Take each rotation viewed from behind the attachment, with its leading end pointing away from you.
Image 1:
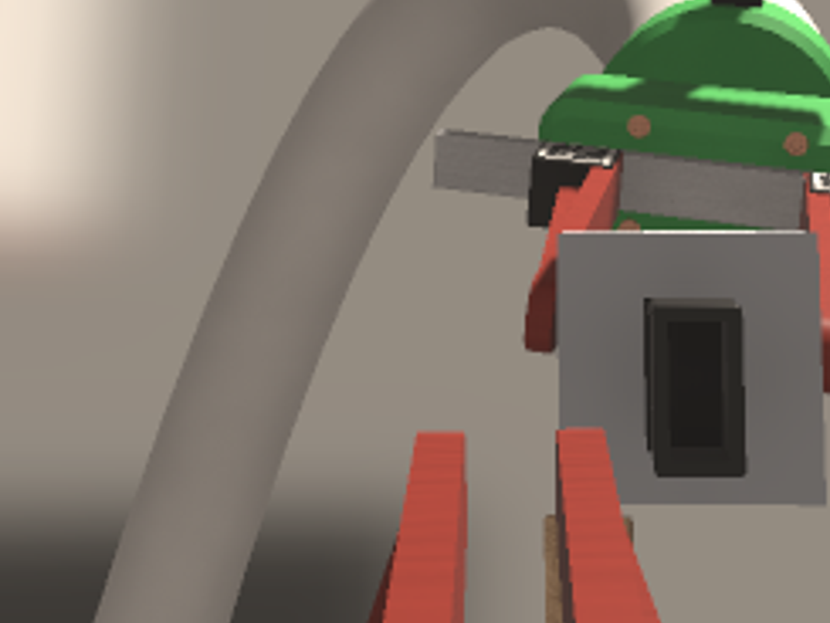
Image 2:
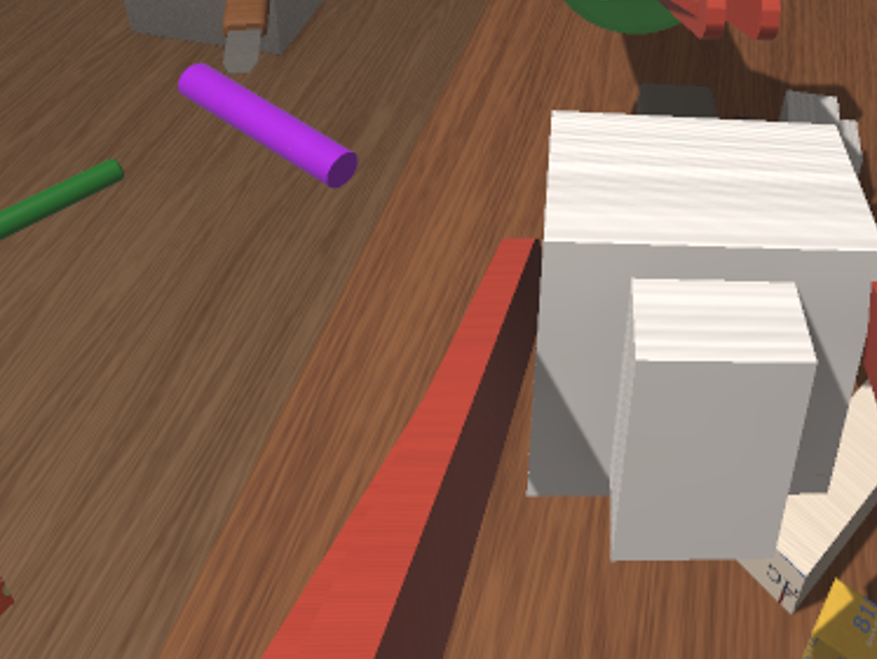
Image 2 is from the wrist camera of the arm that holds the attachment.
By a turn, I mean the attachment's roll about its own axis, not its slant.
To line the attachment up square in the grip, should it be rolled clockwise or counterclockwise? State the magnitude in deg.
7 deg counterclockwise
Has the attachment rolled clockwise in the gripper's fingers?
Yes
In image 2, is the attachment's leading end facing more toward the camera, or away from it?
Away
